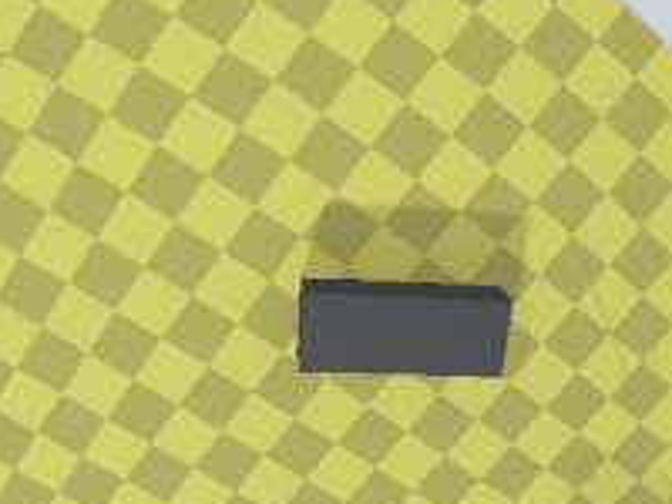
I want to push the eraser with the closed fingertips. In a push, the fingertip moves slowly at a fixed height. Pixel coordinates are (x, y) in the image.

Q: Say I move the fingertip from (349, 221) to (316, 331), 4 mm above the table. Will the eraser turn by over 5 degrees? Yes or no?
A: Yes
